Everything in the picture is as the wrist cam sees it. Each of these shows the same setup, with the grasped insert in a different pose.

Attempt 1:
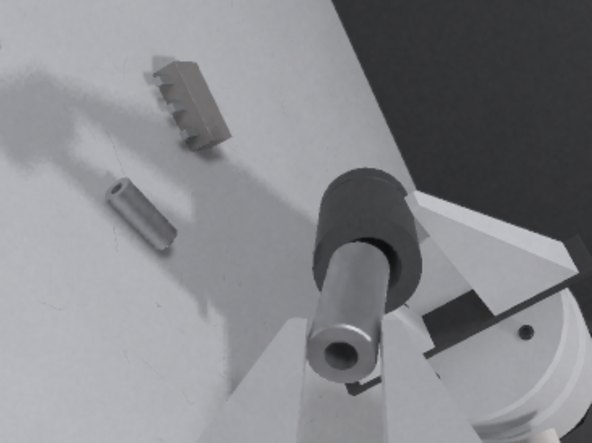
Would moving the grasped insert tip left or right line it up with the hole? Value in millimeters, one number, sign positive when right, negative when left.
2

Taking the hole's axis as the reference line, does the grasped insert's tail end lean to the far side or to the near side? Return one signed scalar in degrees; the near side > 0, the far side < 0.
-4

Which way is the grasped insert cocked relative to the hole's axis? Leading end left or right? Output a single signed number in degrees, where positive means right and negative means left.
6

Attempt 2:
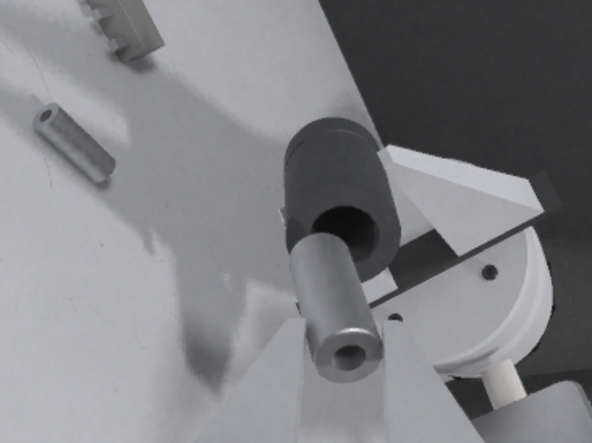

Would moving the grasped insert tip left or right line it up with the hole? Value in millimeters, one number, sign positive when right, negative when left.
5

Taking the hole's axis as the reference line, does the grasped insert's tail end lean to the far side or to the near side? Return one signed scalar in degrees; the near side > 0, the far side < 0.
-2

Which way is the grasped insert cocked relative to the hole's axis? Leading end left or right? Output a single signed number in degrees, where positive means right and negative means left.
-7

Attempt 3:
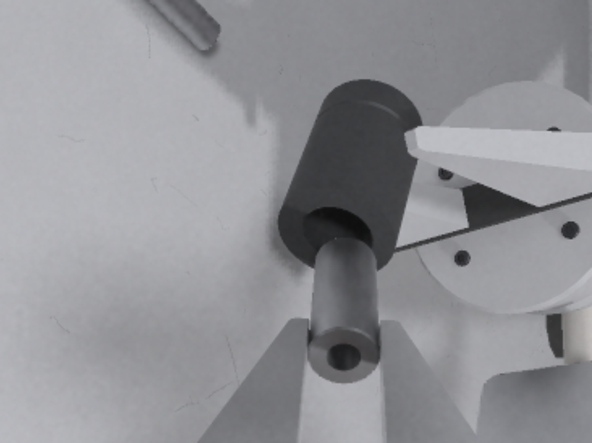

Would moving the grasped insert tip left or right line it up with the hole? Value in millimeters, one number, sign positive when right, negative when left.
-3

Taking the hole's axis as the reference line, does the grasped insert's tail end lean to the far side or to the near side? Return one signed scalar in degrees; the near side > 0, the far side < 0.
19

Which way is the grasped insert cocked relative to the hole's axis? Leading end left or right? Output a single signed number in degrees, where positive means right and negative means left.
-8

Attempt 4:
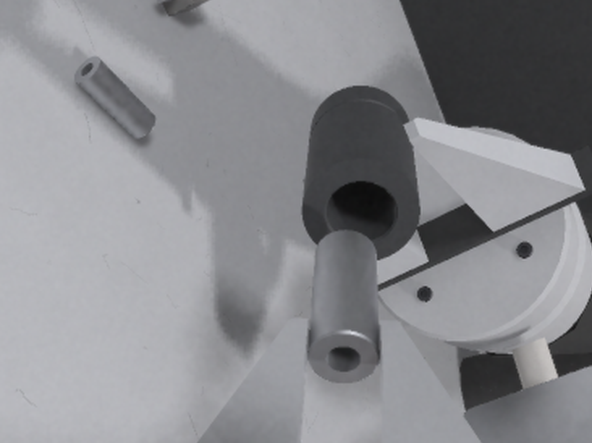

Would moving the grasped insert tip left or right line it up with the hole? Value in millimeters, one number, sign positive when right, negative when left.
3

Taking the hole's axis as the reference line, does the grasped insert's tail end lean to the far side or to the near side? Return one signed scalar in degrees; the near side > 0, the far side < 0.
0

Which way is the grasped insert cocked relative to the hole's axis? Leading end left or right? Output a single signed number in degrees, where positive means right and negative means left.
0

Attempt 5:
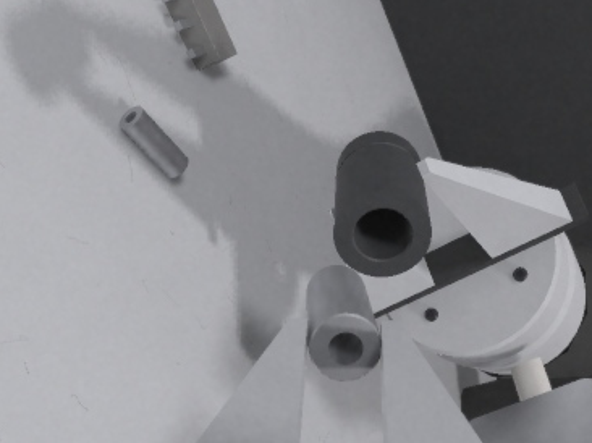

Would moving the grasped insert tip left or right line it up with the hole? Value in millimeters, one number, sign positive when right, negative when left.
9

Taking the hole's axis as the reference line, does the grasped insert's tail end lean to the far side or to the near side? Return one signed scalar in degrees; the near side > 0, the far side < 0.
17

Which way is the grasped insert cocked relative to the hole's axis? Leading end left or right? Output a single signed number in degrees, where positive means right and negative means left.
-5

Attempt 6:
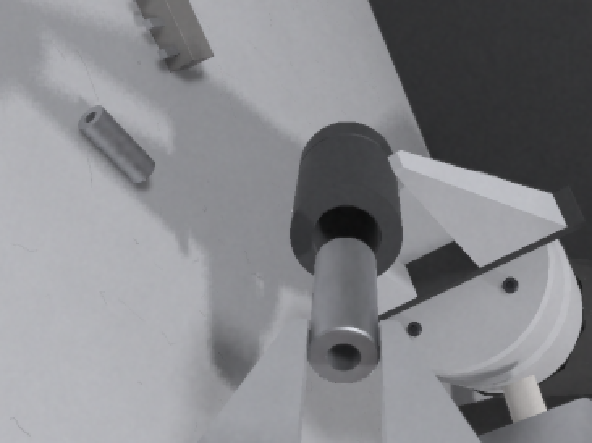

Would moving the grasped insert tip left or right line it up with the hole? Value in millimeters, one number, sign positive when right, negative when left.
0

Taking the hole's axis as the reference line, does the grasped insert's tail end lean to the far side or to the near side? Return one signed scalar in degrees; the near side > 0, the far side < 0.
0

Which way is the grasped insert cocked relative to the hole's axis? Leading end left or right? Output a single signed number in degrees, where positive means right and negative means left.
0

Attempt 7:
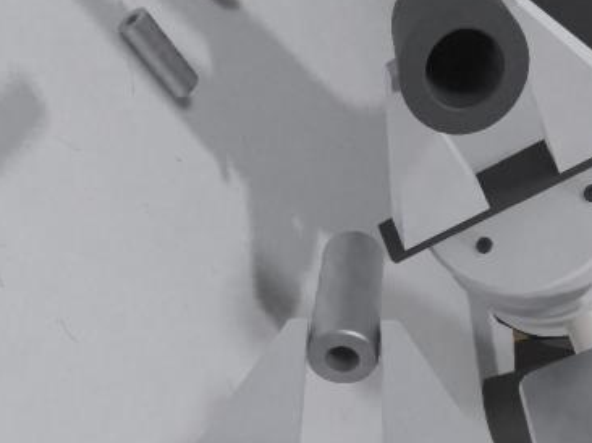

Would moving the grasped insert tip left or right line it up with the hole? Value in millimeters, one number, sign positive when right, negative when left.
23

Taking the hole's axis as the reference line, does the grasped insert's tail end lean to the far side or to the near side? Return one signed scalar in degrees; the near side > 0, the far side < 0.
-3

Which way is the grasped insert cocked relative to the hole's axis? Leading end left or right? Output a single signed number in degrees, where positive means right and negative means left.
4

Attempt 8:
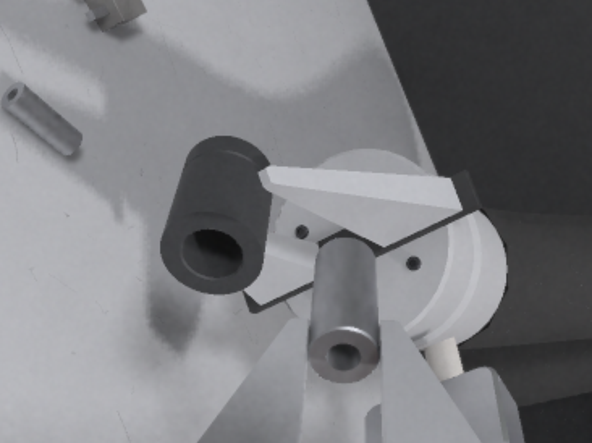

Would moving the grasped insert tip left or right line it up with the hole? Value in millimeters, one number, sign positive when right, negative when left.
-26

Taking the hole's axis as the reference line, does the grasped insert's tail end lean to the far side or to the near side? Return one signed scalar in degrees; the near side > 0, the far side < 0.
6

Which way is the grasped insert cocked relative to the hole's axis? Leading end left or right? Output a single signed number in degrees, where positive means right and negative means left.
2
